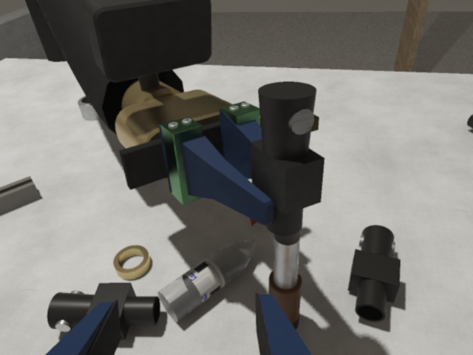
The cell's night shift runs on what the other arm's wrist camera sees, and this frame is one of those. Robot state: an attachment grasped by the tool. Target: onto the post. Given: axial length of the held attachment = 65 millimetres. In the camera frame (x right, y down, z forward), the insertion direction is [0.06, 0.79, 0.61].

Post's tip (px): [287, 235]
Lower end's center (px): [283, 224]
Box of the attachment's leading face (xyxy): [265, 213, 302, 236]
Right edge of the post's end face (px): [300, 236]
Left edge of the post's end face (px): [273, 234]
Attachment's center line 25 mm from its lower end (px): [284, 179]
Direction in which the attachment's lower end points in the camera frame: [0.05, 0.86, 0.51]
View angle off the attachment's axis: 51 deg
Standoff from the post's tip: 11.6 mm
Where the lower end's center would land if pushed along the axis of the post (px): [283, 240]
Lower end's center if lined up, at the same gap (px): [287, 218]
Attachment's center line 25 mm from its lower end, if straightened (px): [285, 183]
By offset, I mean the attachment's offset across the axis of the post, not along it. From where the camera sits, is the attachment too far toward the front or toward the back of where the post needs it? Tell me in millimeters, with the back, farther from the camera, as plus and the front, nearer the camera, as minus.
-3.8 mm
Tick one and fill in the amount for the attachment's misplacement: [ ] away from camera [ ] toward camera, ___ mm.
Toward camera, 3.8 mm
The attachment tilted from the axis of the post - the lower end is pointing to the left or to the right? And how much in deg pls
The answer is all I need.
0 deg
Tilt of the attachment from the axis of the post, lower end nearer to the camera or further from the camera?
Nearer
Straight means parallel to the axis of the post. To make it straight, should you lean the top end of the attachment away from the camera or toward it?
toward
